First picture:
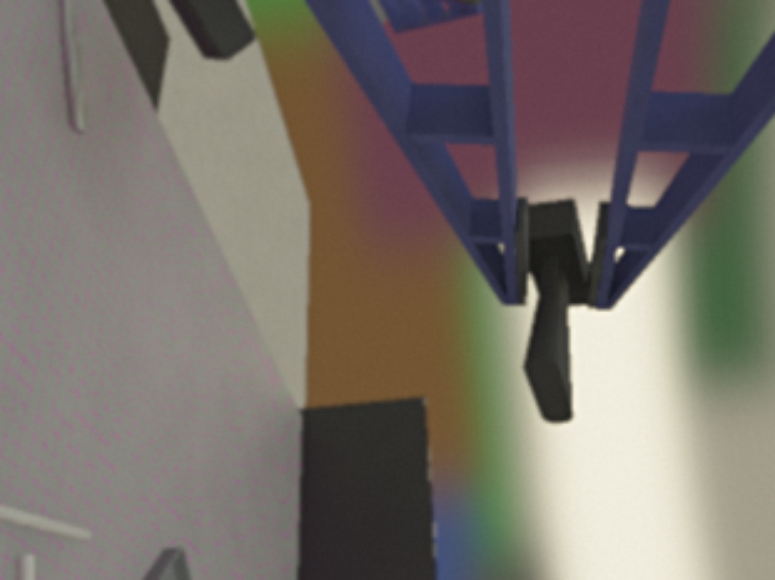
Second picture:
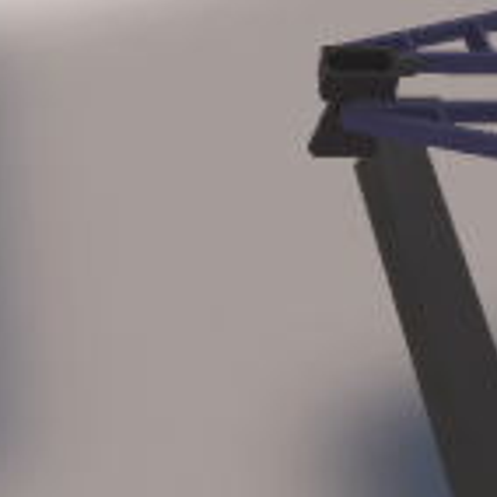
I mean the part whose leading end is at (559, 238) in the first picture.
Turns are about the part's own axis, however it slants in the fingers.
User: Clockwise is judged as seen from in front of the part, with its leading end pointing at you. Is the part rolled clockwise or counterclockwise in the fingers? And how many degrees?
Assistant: Clockwise, 13°

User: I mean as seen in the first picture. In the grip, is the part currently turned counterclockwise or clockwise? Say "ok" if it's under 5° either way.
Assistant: Counterclockwise

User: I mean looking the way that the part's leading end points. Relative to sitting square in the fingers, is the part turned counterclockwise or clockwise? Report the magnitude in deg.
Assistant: Counterclockwise, 13°
